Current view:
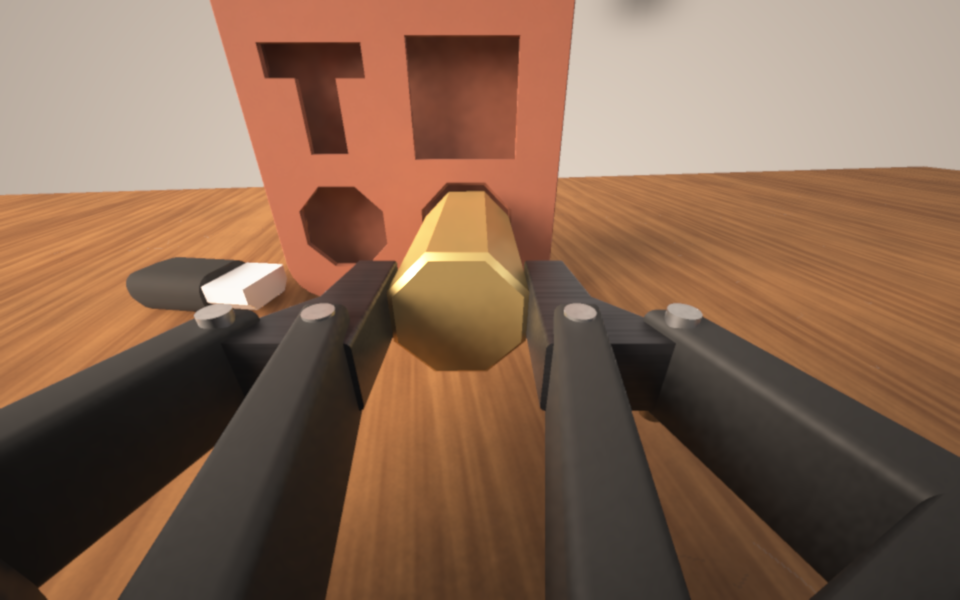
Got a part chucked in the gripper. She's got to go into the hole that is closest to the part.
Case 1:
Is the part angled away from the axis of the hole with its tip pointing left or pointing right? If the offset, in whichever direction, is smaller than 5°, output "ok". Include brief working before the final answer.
Tip at (467, 231)
50 mm back along its center line: (460, 299)
If it were straight, that would be at (459, 301)
The difference has a component of 1.0 px right
At about 4.54 px/mm, that's 1.0 / 4.54 = 0.2 mm
Its back end leans asin(0.2 / 50) = 0° that way
So: ok
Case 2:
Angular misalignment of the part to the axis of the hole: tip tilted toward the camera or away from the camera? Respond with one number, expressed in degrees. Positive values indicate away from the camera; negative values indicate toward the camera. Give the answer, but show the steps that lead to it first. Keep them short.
Tip at (467, 231)
50 mm back along its center line: (460, 299)
If it were straight, that would be at (459, 301)
The difference has a component of 2.2 px toward the camera
At about 3.96 px/mm, that's 2.2 / 3.96 = 0.6 mm
Its back end leans asin(0.6 / 50) = 1° that way, so its tip points away from the camera
So: +1
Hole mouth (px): (466, 228)
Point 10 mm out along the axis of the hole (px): (465, 237)
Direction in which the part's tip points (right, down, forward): [-0.01, -0.47, 0.88]
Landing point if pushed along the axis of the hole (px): (468, 228)
